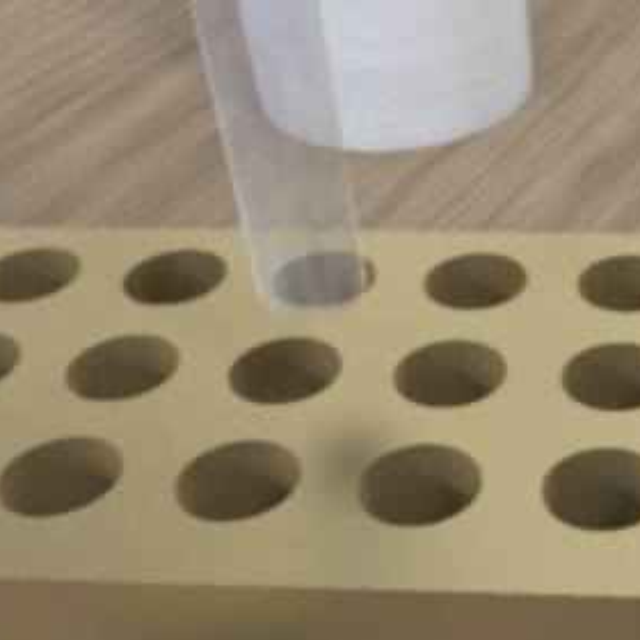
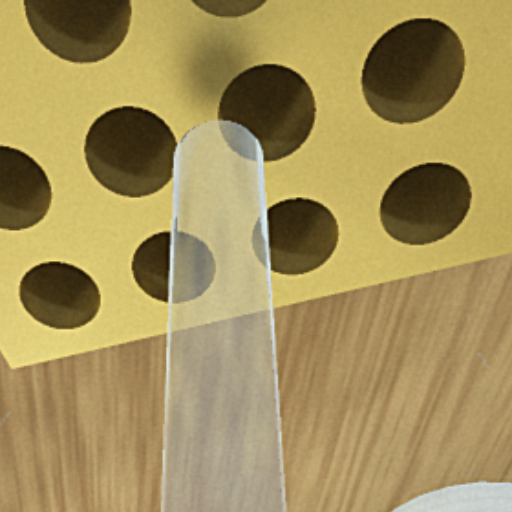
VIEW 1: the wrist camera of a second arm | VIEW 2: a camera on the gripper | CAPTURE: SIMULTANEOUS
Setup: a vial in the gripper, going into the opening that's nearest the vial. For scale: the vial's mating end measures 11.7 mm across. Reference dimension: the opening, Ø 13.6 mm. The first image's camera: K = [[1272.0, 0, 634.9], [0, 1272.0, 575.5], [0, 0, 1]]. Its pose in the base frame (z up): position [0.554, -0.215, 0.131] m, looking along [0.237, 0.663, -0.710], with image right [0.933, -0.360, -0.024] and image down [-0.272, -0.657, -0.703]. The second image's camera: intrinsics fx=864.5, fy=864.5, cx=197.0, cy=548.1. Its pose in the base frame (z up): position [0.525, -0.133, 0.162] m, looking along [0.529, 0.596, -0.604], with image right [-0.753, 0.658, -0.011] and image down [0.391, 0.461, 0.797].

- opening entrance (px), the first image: [285, 369]
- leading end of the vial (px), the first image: [314, 295]
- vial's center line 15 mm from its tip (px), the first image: [288, 166]
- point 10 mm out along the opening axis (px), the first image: [265, 297]
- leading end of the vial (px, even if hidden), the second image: [218, 159]
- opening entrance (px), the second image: [266, 115]
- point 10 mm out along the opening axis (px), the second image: [269, 152]
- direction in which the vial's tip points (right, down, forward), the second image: [0.01, -0.83, 0.56]
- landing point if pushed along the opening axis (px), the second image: [218, 114]
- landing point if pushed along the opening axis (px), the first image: [334, 380]

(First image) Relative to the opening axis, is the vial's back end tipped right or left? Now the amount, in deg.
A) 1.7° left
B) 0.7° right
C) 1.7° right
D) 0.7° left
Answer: C

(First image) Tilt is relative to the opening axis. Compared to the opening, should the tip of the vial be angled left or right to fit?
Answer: Right.

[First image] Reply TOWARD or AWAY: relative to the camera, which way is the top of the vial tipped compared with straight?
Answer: AWAY

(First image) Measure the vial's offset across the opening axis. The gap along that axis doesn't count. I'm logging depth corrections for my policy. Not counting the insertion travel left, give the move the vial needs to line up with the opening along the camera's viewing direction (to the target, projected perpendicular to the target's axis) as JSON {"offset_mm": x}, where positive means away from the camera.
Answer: {"offset_mm": 4.2}
